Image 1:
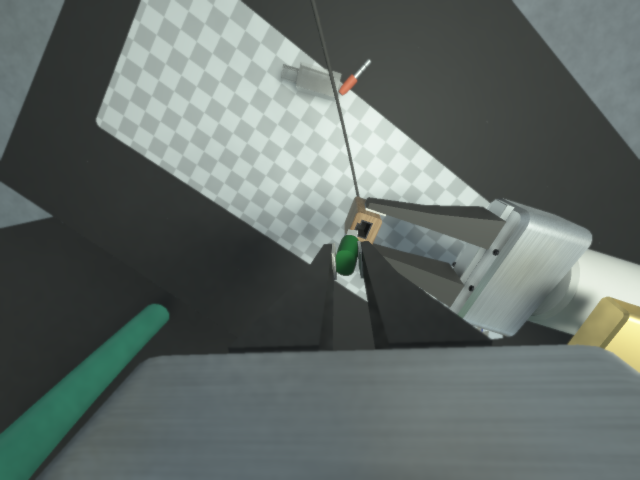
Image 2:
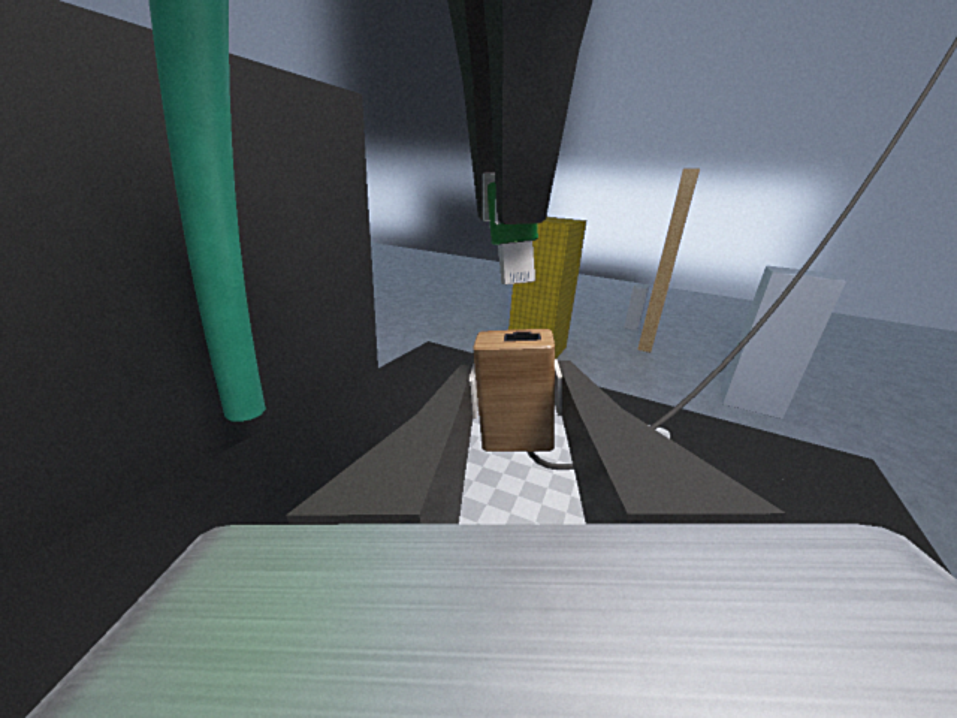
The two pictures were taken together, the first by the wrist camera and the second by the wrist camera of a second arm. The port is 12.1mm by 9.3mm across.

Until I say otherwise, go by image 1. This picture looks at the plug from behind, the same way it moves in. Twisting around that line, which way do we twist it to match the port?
Clockwise.

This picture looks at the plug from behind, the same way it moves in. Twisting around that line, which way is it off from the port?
Counterclockwise.

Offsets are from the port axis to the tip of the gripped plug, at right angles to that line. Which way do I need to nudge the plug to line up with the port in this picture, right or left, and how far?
Right, 8.6 mm

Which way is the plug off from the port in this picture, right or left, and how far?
Left, 8.6 mm

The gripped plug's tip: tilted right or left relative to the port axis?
Right

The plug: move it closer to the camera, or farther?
Farther

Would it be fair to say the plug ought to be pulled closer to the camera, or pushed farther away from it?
pushed

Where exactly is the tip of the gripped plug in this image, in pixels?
[352, 237]

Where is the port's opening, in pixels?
[363, 229]

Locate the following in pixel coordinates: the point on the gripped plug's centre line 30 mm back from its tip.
[346, 258]

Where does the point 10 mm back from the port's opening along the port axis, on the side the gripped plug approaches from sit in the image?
[364, 235]

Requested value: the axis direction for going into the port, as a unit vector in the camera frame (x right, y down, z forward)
[0.09, -0.42, 0.90]

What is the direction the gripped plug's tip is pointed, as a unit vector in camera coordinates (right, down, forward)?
[0.23, -0.41, 0.88]

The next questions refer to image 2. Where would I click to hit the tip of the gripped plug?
[517, 282]

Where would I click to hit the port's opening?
[522, 337]

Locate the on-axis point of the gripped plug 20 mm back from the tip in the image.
[513, 228]

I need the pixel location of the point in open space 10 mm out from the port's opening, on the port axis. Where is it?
[521, 311]

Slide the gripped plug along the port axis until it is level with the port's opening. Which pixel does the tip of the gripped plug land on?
[519, 329]

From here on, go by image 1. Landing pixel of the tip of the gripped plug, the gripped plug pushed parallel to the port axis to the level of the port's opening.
[352, 227]
